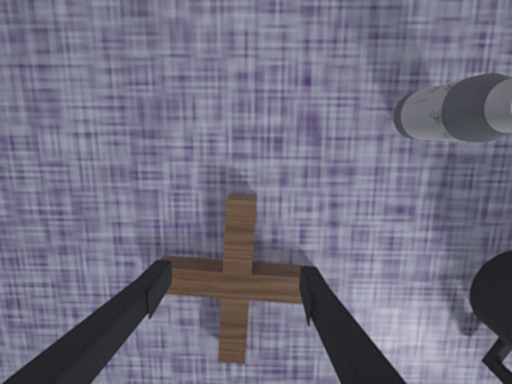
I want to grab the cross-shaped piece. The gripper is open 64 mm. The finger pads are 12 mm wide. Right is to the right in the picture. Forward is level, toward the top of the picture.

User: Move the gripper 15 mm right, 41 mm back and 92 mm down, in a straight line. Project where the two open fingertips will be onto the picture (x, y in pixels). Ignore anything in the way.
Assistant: (224, 268) and (302, 272)

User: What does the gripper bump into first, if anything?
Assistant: Nothing
